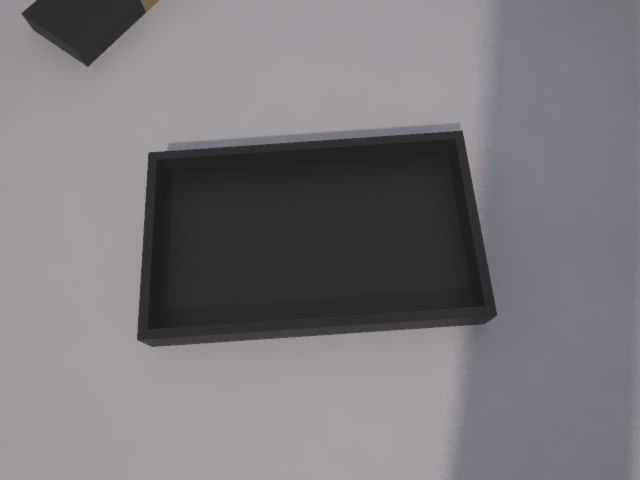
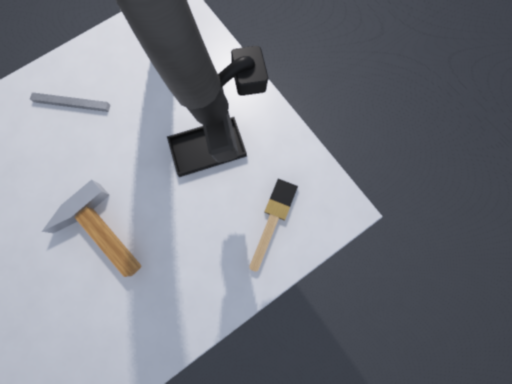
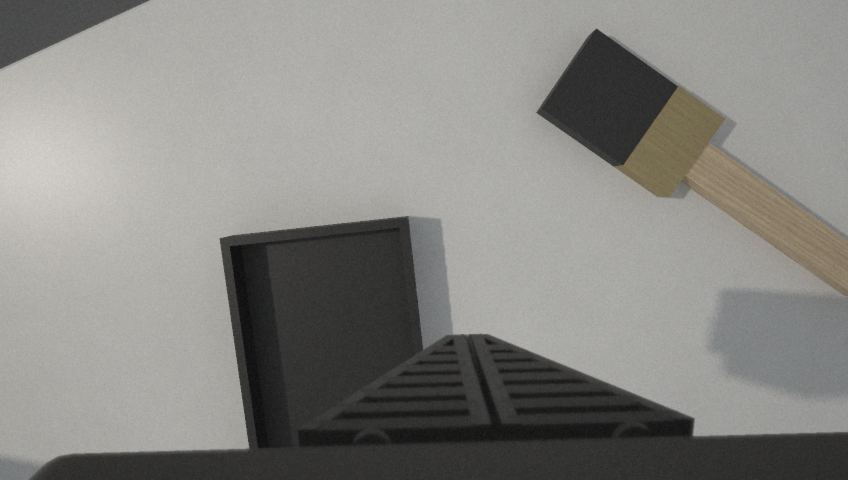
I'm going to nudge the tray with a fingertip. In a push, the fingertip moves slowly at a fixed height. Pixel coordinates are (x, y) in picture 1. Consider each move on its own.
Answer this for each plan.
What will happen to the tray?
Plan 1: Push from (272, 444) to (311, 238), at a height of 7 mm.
It slides along with almost no turn.
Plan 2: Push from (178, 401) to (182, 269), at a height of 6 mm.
It slides, and turns clockwise by about 20° (seen from above).
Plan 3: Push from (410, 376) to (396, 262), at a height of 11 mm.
It slides, and turns counterclockwise by about 20° (seen from above).
